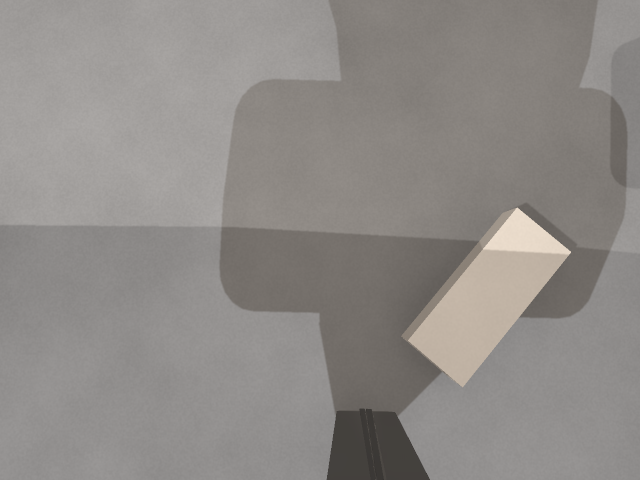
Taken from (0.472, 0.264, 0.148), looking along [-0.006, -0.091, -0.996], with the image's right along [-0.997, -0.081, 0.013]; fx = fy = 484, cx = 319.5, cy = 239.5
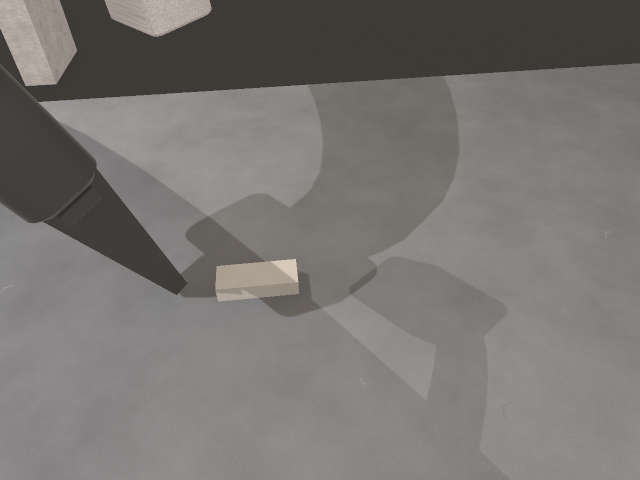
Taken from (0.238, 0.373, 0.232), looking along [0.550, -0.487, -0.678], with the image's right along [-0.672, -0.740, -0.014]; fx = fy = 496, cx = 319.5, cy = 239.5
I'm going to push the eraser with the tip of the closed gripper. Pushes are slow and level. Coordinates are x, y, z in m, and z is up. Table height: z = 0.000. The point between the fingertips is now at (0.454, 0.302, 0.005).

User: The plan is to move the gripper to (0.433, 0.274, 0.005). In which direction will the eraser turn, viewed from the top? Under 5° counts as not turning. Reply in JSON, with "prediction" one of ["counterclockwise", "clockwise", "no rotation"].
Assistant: {"prediction": "no rotation"}

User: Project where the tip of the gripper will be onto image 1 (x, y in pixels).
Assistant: (444, 329)

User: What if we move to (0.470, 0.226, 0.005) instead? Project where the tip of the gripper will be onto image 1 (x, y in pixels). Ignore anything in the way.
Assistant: (329, 158)
